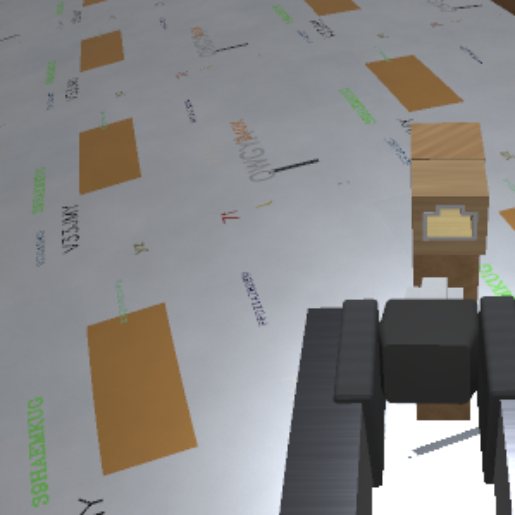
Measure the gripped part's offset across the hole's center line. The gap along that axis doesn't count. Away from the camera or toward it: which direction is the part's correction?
Away from the camera.

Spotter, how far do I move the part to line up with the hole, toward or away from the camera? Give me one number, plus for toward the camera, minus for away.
-11.5 mm

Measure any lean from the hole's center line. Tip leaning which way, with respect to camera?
Away from the camera.

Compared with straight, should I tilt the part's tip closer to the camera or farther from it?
Closer to the camera.

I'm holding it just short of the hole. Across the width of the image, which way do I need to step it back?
To the right.

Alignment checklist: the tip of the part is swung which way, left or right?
right
